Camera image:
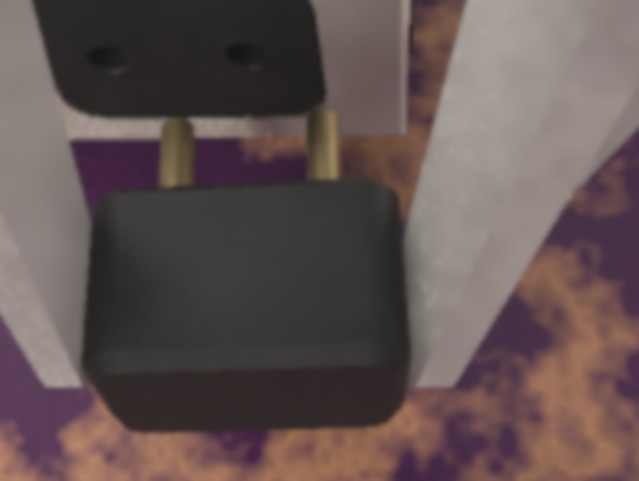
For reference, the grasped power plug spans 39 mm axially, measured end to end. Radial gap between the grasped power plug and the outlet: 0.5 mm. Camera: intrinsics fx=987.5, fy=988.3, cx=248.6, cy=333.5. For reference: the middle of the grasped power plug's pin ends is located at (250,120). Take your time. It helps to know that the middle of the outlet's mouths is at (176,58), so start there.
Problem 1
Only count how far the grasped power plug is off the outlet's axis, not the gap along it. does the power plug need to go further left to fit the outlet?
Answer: yes

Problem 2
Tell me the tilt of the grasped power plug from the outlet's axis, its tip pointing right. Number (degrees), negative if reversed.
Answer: -4

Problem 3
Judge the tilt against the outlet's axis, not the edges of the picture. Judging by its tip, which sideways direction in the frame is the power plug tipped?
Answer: Left

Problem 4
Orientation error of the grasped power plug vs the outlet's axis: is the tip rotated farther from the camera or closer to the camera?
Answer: farther

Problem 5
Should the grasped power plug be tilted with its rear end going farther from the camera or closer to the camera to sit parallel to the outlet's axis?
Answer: farther

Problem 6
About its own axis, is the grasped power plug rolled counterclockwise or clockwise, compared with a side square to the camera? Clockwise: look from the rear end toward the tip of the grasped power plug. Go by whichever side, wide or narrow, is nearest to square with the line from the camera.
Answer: counterclockwise

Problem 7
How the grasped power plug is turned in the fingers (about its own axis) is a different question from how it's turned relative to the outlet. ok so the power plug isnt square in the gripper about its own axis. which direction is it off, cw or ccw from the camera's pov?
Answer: ccw

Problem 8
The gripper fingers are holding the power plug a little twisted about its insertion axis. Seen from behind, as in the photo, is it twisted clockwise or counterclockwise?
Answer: Counterclockwise
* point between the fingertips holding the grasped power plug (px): (249,334)
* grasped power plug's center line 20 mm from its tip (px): (250,254)
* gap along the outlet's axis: 8.2 mm
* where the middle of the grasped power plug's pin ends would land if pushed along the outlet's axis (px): (254,66)
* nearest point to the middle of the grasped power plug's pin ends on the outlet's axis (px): (170,112)
